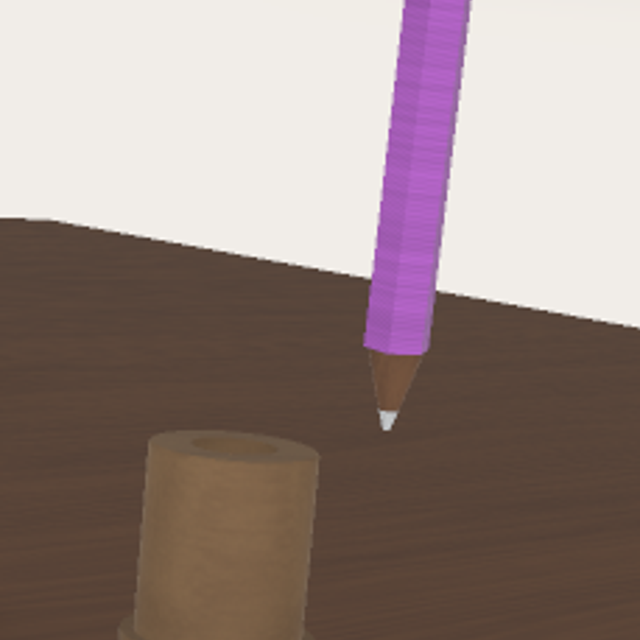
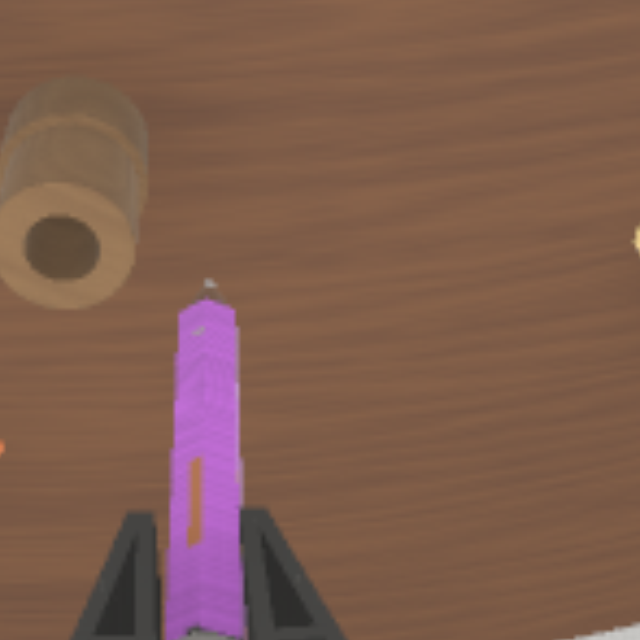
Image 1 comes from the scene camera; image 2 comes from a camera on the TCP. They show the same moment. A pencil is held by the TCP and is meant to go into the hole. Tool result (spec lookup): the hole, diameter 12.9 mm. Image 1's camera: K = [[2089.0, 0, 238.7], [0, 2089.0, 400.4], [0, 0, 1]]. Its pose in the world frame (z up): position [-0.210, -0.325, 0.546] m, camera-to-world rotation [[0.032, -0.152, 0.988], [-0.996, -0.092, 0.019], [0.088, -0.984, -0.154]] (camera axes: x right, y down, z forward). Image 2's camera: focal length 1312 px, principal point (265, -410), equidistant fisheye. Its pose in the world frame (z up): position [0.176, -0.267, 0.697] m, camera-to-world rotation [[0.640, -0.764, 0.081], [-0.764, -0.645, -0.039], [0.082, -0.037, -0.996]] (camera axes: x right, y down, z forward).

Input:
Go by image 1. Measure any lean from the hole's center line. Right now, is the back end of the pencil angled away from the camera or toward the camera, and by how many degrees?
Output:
Toward the camera, 5 degrees
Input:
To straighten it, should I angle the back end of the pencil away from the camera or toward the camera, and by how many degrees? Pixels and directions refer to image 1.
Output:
Away from the camera, 5 degrees
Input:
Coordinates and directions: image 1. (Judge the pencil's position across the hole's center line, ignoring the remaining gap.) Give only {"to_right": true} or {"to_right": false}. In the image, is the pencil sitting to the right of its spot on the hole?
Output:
{"to_right": true}
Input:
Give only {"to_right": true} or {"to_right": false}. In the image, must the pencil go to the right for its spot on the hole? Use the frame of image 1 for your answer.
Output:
{"to_right": false}
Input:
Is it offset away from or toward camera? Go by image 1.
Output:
Away
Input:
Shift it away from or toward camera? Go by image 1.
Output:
Toward
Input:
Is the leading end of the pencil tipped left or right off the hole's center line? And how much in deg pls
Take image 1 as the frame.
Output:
1 deg left
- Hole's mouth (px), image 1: (234, 445)
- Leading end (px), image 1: (386, 430)
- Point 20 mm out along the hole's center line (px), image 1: (246, 308)
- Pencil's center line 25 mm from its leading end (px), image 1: (405, 266)
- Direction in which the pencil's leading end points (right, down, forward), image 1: [-0.10, 0.96, 0.24]
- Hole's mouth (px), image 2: (61, 248)
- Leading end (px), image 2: (208, 282)
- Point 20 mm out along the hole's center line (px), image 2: (53, 304)
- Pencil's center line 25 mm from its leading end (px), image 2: (207, 367)
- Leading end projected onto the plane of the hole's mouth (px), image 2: (208, 275)
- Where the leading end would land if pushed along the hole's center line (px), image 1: (384, 446)
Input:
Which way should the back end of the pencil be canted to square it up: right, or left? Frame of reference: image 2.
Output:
It should be canted right.
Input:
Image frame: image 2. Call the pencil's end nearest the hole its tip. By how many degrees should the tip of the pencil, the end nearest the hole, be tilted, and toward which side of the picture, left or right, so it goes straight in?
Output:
3° to the left
